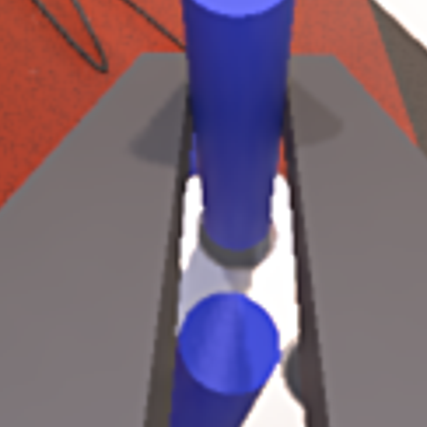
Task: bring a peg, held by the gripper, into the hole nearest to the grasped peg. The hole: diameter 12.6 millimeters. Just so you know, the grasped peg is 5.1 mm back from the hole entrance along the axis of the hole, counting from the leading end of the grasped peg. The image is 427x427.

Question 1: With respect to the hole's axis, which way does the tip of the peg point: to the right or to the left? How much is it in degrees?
6 degrees right
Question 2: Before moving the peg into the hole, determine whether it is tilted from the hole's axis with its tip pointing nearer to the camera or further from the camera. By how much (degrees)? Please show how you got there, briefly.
Tip at (237, 214)
50 mm back along its center line: (237, 92)
If it were straight, that would be at (306, 34)
The difference has a component of 71.9 px nearer to the camera
At about 6.25 px/mm, that's 71.9 / 6.25 = 11.5 mm
Its back end leans asin(11.5 / 50) = 13° that way, so its tip points further from the camera
Answer: 13 degrees further
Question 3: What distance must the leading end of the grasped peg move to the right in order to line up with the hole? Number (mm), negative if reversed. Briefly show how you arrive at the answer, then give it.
Tip at (237, 214), hole at (236, 230)
Gap along the axis ≈ 5.1 mm
Pushed straight in, it lands at (231, 228)
Its miss has a component of 5.5 px to the left
Scale that way ≈ 5.94 px/mm
Offset = 5.5 / 5.94 = 0.9 mm
Answer: 0.9
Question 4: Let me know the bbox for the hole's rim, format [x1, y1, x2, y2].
[200, 197, 273, 265]
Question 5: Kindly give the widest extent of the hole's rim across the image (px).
75
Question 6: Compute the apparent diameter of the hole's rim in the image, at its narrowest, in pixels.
66
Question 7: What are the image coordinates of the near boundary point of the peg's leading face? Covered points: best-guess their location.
(225, 248)
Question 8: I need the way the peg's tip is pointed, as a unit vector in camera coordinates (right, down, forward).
[-0.01, 0.47, 0.88]
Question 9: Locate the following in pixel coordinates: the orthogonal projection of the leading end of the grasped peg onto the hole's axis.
(242, 216)
